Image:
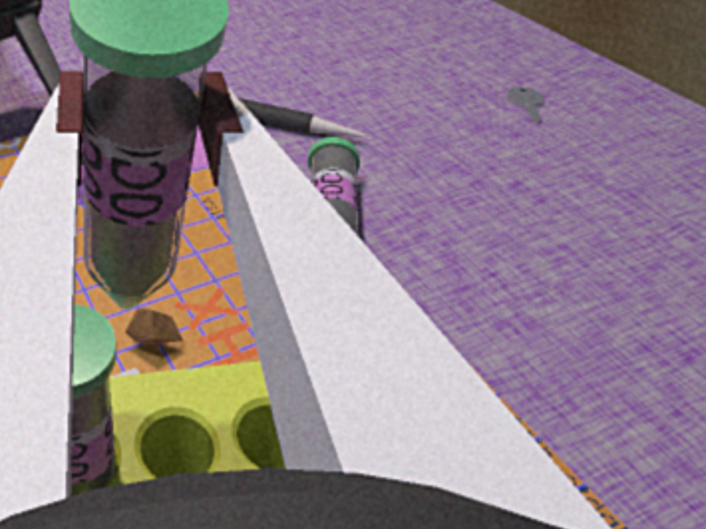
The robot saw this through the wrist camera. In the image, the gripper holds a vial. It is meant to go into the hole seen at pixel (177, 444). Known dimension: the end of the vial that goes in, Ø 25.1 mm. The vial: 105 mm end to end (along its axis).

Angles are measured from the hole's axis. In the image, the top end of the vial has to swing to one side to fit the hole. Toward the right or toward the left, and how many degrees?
Toward the left, 4°

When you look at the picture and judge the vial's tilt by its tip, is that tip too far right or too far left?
The tip is too far left.

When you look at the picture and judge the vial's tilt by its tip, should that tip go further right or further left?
The tip should go further right.

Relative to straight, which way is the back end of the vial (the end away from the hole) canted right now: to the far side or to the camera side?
Camera side

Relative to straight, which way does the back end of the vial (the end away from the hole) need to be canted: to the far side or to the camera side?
Far side

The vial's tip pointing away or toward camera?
away

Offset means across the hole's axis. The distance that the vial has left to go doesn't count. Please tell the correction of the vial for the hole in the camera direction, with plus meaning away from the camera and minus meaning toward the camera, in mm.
+2.5 mm

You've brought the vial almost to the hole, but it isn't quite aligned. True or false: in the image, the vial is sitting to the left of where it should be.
True

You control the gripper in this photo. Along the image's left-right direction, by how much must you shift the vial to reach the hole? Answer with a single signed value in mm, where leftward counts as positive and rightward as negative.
-15.0 mm
